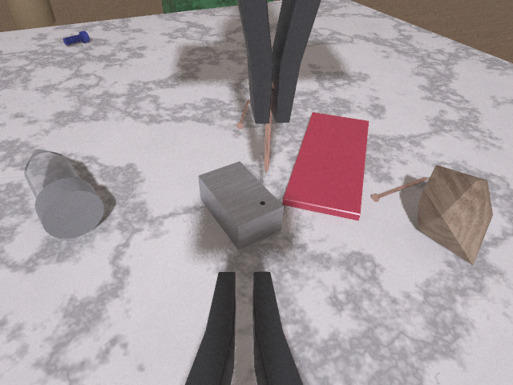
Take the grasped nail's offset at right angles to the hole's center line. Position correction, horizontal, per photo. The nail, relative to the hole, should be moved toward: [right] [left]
Left
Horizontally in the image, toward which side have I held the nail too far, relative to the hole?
The right.
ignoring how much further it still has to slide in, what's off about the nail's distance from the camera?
it's too close
